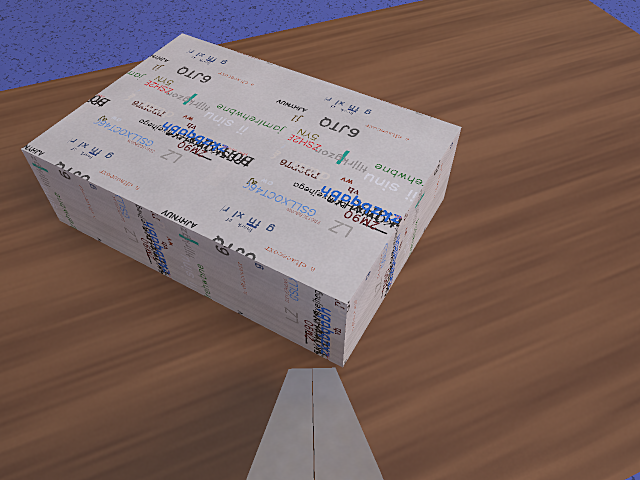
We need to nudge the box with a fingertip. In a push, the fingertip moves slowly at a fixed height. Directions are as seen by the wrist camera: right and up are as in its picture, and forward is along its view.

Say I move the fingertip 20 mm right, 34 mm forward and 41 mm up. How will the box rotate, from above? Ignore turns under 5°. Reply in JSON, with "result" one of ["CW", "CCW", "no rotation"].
{"result": "CCW"}

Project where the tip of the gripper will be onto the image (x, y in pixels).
[373, 247]

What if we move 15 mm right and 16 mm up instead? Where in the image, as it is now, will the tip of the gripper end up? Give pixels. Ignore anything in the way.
[367, 337]

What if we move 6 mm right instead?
[333, 393]

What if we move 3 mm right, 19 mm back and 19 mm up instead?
[322, 340]

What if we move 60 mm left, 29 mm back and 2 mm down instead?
[51, 436]

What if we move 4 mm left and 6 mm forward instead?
[298, 389]
